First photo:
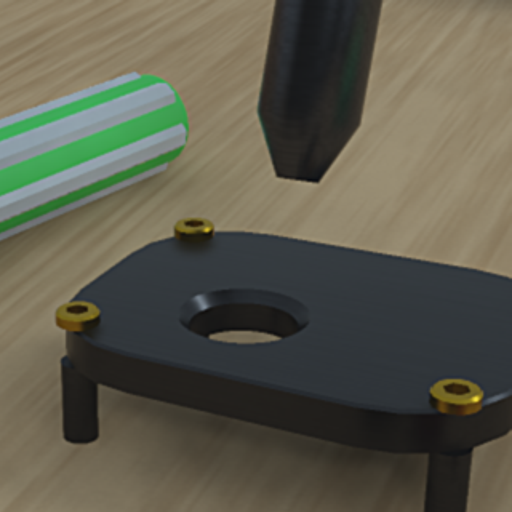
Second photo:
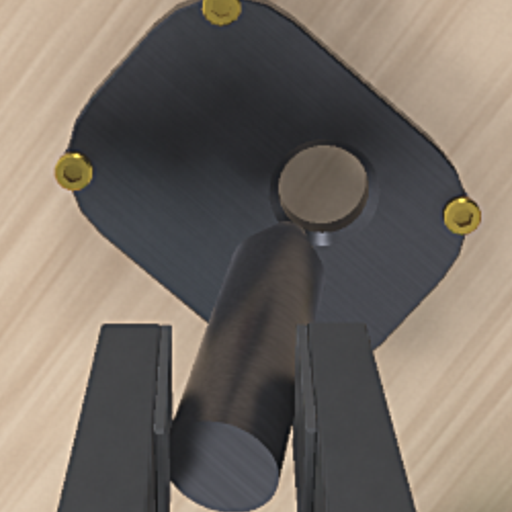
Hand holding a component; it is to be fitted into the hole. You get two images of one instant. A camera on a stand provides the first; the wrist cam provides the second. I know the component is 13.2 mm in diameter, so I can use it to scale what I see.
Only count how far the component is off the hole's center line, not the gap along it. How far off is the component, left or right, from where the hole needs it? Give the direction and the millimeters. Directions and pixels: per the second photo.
6.6 mm left
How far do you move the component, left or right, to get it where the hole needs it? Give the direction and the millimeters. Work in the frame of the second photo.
6.6 mm right
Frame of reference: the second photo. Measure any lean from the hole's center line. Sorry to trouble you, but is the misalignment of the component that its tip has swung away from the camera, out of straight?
No
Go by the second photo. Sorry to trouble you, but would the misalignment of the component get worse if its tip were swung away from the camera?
No
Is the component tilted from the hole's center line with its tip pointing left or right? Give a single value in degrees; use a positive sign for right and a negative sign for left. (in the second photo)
16
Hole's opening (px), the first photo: [243, 314]
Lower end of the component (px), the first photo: [297, 180]
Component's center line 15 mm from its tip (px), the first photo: [318, 61]
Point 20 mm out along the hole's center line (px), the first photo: [247, 170]
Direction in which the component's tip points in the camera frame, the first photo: [-0.14, 0.98, 0.17]
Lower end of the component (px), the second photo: [288, 237]
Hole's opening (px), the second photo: [324, 192]
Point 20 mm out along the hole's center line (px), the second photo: [336, 241]
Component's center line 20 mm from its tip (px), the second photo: [259, 333]
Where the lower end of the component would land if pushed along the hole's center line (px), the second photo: [282, 193]
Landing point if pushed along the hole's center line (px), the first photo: [292, 309]
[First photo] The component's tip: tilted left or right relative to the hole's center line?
Left
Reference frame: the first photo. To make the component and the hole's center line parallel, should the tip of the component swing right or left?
Right
